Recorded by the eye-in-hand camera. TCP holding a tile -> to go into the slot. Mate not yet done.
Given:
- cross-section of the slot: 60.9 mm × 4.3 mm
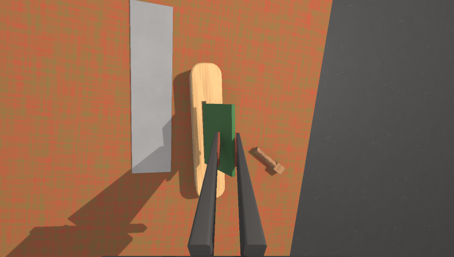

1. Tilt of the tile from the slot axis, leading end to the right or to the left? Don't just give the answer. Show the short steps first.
Leading end at [205, 134]
30 mm back along its center line: [223, 138]
If it were straight, that would be at [210, 139]
The difference has a component of 13.4 px to the right
At about 1.15 px/mm, that's 13.4 / 1.15 = 11.7 mm
Its tail end leans asin(11.7 / 30) = 23° that way, so its leading end points to the left
Final answer: Left

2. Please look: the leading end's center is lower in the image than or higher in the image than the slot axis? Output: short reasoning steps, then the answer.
Leading end at [205, 134], slot at [204, 130]
Gap along the axis ≈ 10.2 mm
Pushed straight in, it lands at [203, 132]
Its miss has a component of 1.8 px toward the bottom of the picture
Scale that way ≈ 0.95 px/mm
Offset = 1.8 / 0.95 = 1.9 mm
Final answer: Lower
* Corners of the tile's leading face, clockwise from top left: [202, 103], [205, 103], [207, 162], [204, 163]
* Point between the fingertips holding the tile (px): [227, 139]
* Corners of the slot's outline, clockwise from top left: [201, 101], [205, 101], [208, 158], [204, 159]
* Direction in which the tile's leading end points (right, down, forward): [-0.61, -0.13, 0.78]
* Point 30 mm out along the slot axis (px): [209, 134]
